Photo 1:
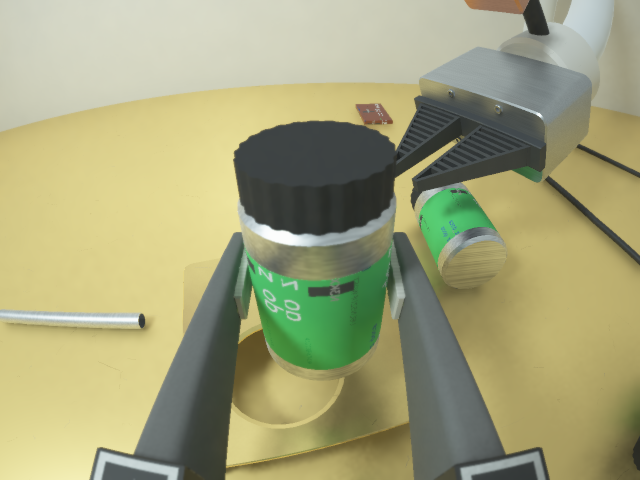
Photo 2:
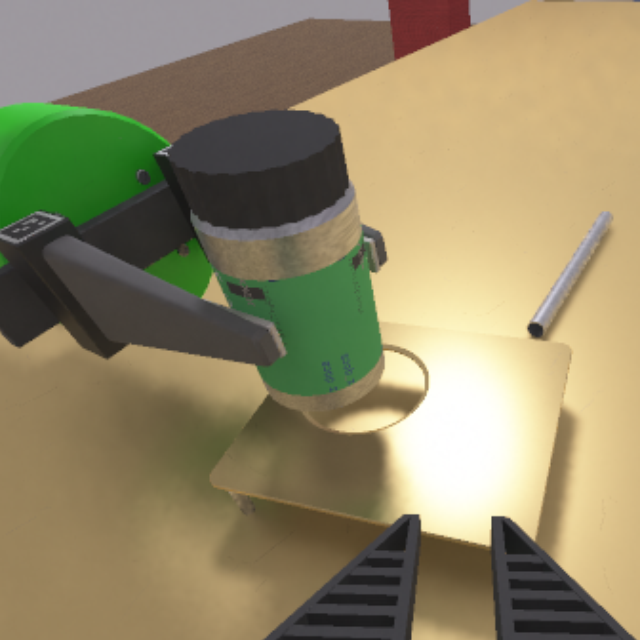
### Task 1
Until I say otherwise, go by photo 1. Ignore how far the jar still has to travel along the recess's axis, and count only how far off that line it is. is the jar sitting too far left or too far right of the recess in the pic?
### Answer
too far right

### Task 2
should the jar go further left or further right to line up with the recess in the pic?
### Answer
further left

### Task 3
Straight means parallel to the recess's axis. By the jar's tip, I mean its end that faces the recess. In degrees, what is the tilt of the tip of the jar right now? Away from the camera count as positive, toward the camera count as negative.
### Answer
-2°
